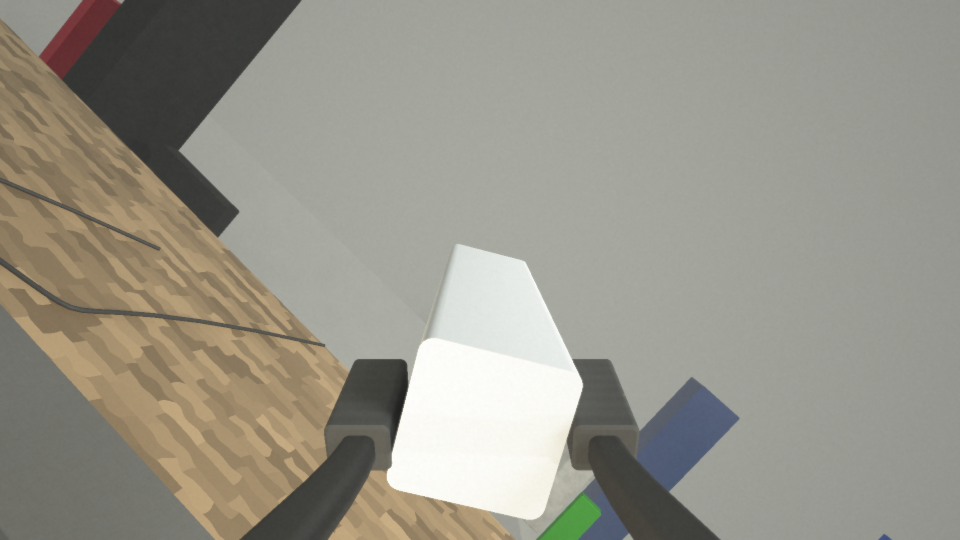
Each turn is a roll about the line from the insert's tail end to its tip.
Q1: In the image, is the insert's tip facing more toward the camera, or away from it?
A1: Away

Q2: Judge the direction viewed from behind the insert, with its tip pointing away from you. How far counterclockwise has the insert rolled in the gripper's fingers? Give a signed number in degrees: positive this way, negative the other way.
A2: -15

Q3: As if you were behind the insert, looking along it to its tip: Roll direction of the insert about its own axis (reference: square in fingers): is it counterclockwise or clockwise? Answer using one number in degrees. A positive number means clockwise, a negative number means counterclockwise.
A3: 15

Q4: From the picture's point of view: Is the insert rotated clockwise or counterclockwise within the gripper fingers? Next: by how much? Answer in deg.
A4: Clockwise, 15°

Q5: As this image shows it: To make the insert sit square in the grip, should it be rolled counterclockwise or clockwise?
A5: Counterclockwise
